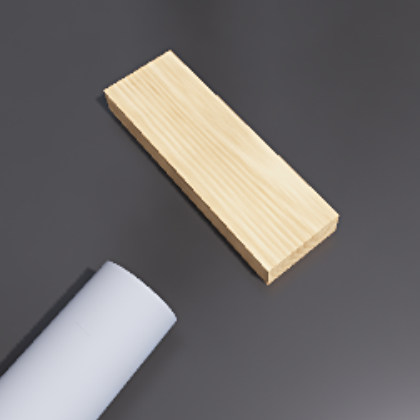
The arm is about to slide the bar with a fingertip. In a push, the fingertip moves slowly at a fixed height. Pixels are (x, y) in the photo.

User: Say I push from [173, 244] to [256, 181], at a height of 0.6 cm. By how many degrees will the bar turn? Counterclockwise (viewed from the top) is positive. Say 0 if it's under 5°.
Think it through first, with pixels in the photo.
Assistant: In the photo, it goes mostly right.
The center of mass is at [214, 157].
The push's line passes below the center of mass.
Pushing right, below the center of mass, turns it counterclockwise.
Answer: 31
